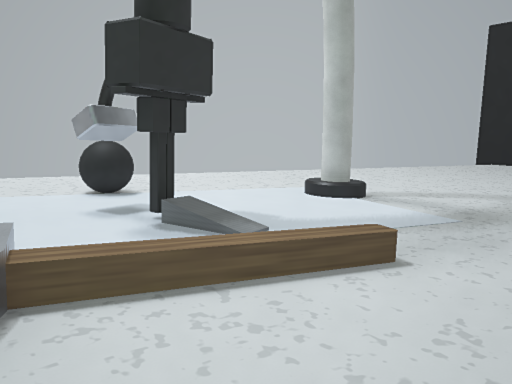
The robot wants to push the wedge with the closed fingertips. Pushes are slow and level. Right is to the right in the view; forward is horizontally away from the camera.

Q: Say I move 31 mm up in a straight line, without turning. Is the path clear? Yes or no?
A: Yes
